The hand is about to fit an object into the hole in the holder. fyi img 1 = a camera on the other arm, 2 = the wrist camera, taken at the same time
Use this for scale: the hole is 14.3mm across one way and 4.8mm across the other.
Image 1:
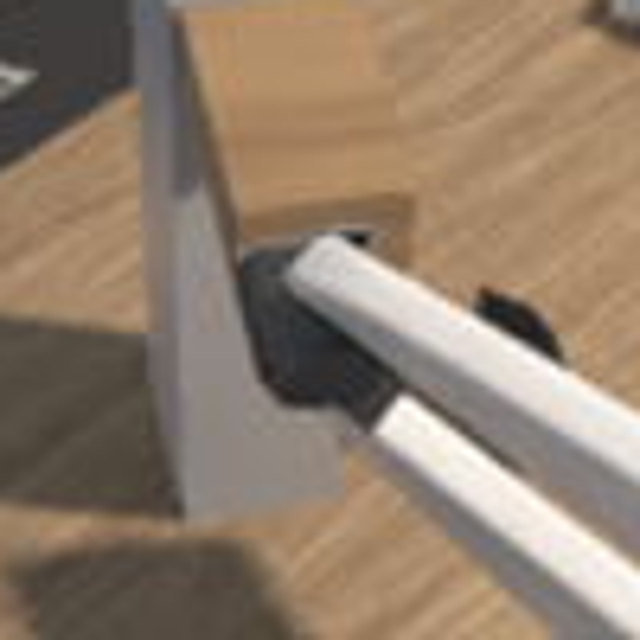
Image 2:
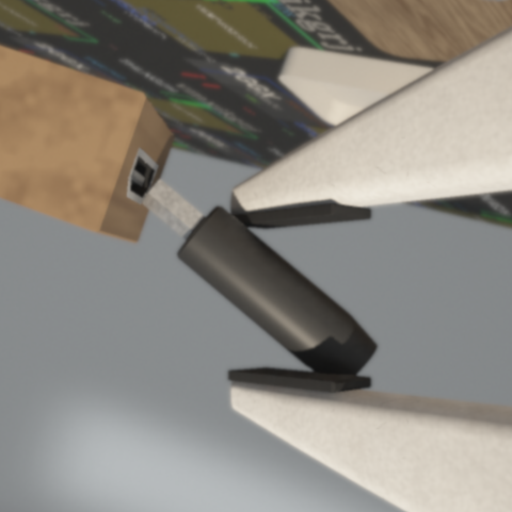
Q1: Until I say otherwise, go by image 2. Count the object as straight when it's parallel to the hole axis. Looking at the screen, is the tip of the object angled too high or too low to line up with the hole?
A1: Too high
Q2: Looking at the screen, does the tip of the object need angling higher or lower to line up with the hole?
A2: Lower
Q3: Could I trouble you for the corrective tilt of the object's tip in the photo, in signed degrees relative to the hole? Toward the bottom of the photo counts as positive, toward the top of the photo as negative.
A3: +21°
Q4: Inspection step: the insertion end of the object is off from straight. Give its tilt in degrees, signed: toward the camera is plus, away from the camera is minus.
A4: 2°
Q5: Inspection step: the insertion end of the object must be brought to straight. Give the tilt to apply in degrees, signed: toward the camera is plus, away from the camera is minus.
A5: -2°
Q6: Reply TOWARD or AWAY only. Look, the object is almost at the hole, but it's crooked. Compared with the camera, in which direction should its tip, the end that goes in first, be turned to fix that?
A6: AWAY
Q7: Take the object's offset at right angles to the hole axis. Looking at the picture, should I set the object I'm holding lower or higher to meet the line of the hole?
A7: higher
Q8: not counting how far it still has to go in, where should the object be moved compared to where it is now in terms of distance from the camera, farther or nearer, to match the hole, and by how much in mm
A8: nearer, 6.9 mm
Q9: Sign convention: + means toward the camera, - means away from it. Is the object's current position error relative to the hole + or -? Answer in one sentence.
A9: The error is -.
